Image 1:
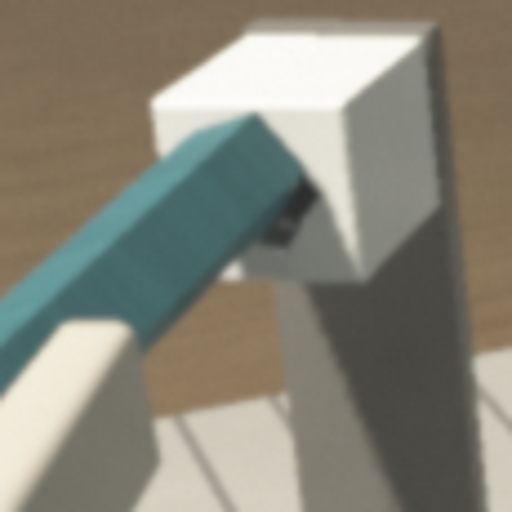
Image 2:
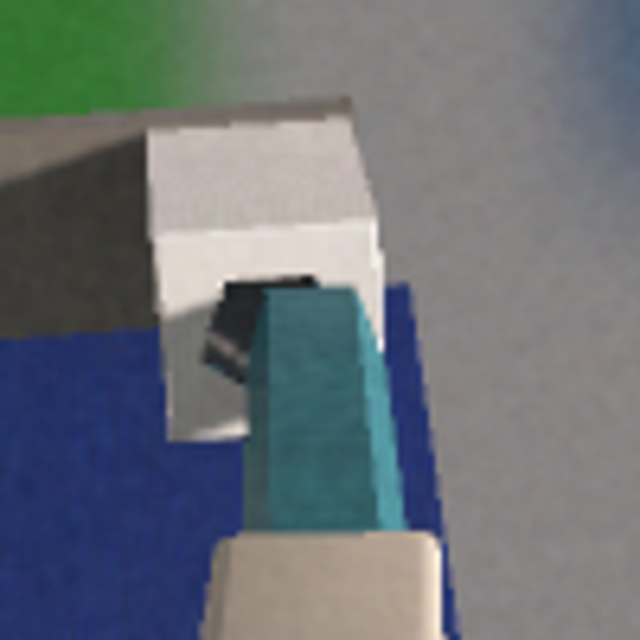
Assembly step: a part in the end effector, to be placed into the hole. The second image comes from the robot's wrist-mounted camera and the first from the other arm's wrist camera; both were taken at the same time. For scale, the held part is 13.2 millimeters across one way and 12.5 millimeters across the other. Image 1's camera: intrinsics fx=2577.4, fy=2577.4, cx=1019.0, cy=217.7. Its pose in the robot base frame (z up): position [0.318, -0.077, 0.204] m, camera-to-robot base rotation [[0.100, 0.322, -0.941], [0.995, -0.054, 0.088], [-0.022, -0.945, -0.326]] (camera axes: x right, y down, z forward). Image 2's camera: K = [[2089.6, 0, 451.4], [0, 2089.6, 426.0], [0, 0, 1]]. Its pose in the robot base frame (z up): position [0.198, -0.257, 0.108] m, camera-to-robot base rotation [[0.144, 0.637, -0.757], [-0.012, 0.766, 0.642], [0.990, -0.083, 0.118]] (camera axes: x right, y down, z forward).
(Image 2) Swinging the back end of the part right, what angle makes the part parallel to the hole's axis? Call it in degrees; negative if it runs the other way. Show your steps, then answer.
Tip at (313, 340)
30 mm back along its center line: (323, 500)
If it were straight, that would be at (345, 500)
The difference has a component of 21.7 px left
At about 12.25 px/mm, that's 21.7 / 12.25 = 1.8 mm
Its back end leans asin(1.8 / 30) = 3° that way, so its tip points right
Final answer: 3
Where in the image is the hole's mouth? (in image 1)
(257, 193)
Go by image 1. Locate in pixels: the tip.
(246, 166)
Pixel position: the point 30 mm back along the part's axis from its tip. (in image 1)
(131, 276)
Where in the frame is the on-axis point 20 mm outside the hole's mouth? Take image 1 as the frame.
(184, 255)
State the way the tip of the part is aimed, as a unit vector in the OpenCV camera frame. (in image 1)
[0.10, -0.38, 0.92]
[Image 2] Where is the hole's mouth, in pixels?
(272, 335)
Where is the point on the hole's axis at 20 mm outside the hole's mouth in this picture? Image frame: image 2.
(288, 435)
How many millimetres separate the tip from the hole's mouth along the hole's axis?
1.9 mm
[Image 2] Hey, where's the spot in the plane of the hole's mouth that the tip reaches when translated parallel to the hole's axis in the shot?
(312, 332)
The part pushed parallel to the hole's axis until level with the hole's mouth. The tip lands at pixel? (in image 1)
(253, 161)
